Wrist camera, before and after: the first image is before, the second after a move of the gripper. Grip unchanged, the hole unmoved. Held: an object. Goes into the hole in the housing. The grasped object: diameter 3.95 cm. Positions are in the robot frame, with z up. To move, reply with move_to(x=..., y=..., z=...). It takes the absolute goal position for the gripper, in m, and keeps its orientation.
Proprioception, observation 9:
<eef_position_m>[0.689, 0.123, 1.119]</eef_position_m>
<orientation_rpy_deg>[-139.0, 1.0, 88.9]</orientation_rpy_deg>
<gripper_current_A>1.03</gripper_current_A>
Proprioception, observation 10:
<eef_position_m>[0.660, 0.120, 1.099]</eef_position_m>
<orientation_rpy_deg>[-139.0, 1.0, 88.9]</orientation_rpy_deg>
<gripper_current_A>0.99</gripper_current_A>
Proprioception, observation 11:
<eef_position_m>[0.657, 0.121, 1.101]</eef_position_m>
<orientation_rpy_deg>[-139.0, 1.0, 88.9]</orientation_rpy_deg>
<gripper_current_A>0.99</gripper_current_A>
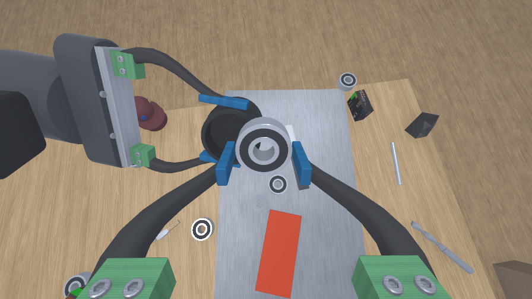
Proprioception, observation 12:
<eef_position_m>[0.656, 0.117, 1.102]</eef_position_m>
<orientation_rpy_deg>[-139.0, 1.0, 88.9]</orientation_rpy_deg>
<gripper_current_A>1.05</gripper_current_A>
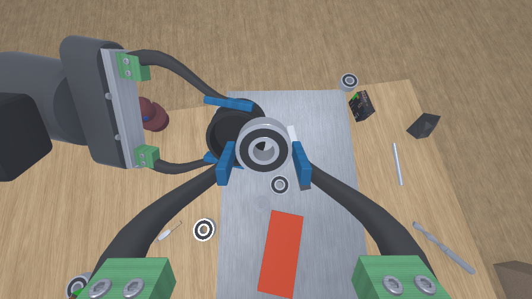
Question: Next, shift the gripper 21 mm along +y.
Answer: move_to(x=0.656, y=0.138, z=1.102)
